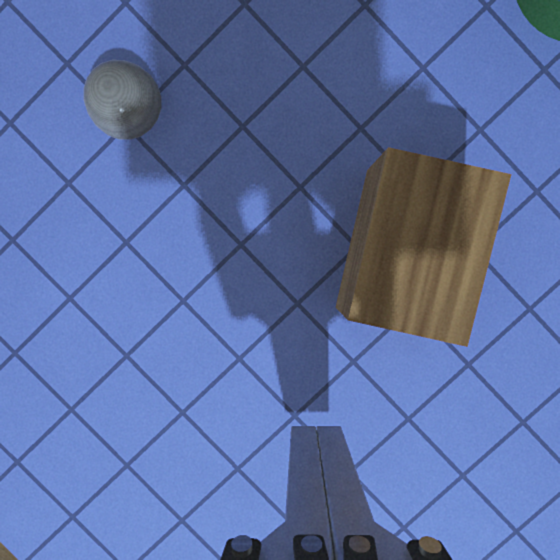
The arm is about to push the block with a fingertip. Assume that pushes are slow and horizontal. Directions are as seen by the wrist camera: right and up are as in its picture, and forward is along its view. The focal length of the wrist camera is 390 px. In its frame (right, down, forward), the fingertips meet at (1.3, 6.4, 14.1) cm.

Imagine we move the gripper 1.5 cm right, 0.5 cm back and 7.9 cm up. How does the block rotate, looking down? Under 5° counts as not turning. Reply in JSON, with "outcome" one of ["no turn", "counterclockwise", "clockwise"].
{"outcome": "clockwise"}
